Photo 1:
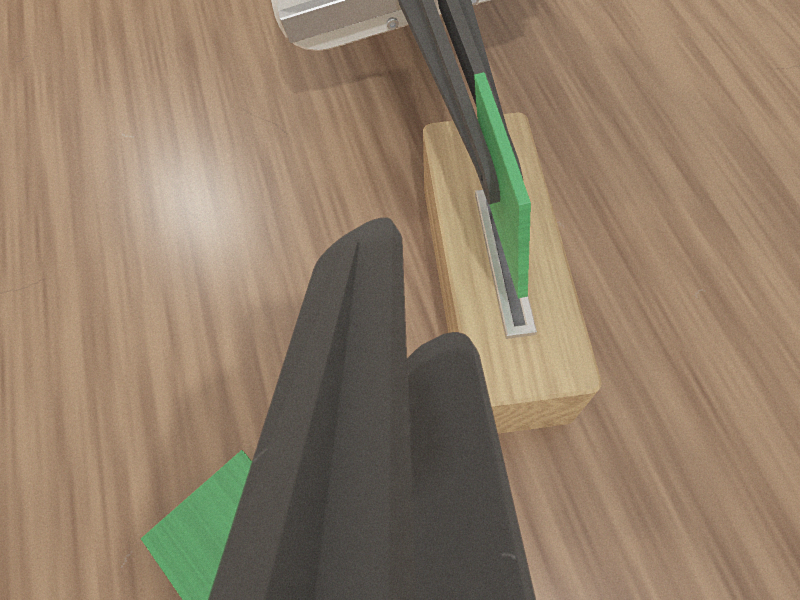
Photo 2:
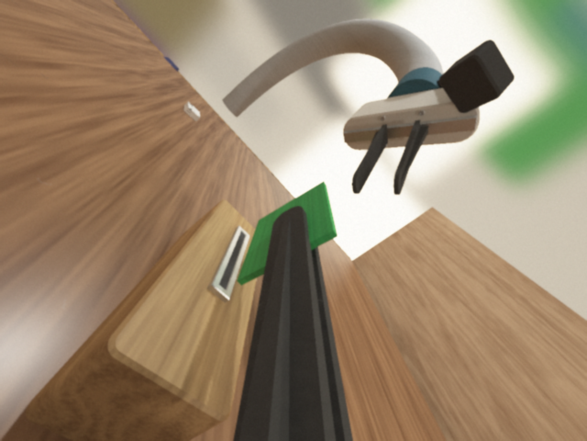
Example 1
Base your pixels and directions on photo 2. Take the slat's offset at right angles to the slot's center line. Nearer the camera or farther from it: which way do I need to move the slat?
Farther from it.

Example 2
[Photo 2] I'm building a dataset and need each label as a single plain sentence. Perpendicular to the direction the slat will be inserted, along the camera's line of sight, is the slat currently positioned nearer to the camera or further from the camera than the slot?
It is positioned nearer to the camera.

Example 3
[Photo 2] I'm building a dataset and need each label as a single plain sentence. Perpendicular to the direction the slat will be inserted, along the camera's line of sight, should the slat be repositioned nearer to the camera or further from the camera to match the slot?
It should be repositioned further from the camera.

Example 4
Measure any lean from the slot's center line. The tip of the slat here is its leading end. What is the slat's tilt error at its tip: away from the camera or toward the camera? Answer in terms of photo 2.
The tip is off by 4° away from the camera.

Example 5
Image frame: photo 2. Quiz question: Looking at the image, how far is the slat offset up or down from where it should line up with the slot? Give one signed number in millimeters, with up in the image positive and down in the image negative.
-1.9 mm

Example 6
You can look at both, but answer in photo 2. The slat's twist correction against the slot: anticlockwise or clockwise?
The twist correction is clockwise.

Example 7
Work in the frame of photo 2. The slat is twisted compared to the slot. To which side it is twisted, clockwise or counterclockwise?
Counterclockwise

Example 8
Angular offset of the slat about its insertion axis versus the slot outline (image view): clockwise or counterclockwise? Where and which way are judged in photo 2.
counterclockwise

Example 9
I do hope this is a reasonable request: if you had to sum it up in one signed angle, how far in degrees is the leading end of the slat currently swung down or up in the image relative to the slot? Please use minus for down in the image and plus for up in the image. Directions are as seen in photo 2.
+7°

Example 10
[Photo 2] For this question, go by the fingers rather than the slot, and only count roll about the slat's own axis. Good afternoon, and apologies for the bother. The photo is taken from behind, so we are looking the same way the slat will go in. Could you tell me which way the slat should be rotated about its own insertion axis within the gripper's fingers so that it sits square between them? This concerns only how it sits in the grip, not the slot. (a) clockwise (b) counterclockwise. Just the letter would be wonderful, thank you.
b
